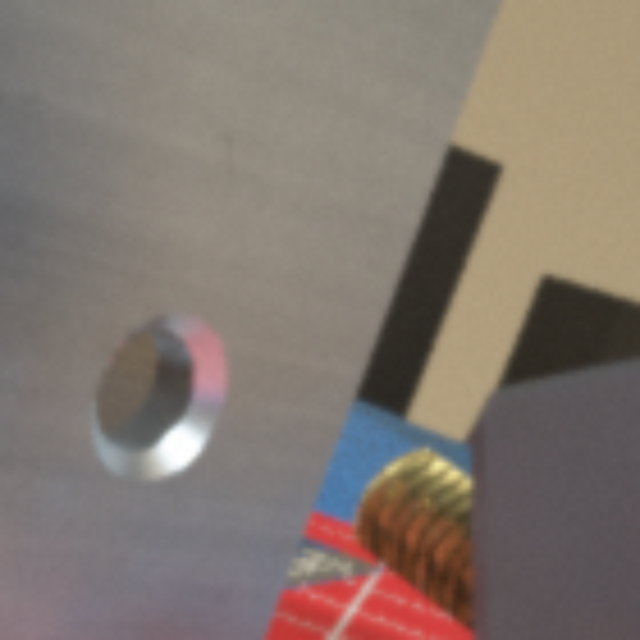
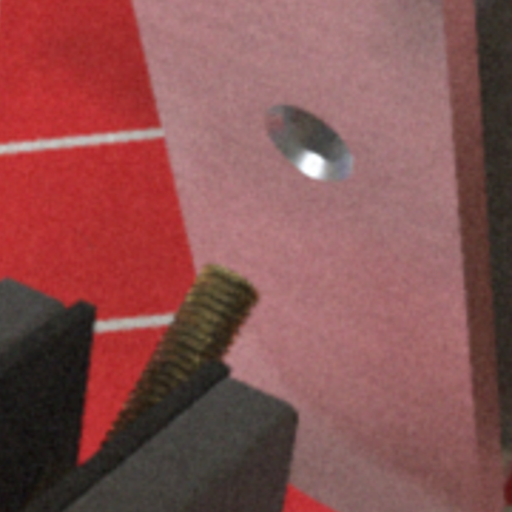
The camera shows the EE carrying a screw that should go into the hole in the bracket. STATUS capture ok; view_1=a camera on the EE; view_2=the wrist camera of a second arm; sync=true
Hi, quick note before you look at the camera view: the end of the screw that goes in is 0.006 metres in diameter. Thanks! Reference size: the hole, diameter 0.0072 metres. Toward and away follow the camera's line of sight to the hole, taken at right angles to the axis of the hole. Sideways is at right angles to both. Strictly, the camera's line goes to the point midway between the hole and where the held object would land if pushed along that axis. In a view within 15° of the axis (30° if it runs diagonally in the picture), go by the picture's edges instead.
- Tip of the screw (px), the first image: (395, 499)
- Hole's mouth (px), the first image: (160, 399)
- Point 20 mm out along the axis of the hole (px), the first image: (419, 523)
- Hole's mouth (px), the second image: (308, 143)
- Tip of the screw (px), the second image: (232, 281)
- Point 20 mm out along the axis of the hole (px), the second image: (186, 302)
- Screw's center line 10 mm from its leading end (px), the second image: (175, 380)
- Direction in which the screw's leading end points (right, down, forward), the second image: [0.46, -0.75, 0.47]
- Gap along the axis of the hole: 16.3 mm
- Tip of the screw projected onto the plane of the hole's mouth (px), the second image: (329, 151)
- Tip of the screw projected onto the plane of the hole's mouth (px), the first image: (190, 402)

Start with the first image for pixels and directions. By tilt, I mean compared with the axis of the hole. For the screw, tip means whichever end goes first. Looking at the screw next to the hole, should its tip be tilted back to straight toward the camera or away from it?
Its tip should be tilted back away from the camera.

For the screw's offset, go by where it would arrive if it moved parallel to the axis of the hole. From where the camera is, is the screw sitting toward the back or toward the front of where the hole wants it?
back

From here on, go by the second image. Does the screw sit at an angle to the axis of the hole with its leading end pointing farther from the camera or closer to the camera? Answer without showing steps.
Closer

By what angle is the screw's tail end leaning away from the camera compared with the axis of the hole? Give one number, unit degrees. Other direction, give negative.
+7.4
